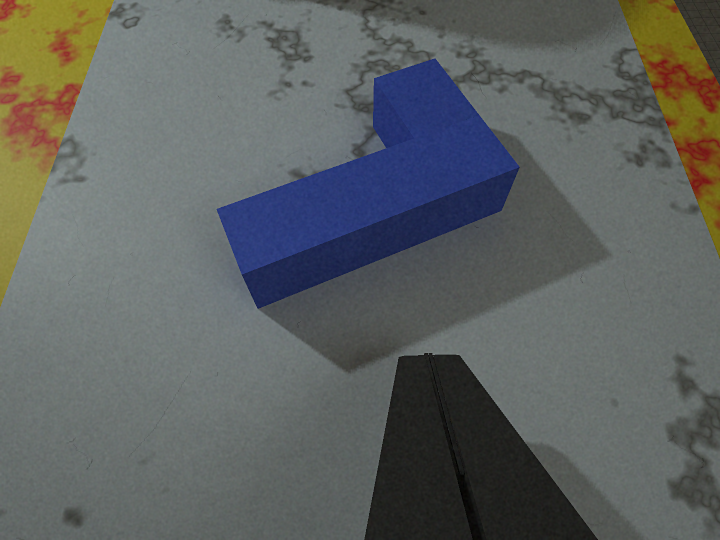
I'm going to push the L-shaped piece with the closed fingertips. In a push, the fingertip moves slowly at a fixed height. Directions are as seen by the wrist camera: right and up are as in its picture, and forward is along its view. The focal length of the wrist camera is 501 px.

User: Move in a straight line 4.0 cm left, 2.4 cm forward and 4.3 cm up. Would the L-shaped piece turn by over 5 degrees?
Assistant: Yes

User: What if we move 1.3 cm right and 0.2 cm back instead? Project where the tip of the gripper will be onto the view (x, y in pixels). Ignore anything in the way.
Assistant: (477, 365)

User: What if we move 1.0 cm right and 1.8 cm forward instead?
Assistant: (454, 352)

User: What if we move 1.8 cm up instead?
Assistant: (427, 294)

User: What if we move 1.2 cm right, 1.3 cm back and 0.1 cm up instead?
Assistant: (485, 368)
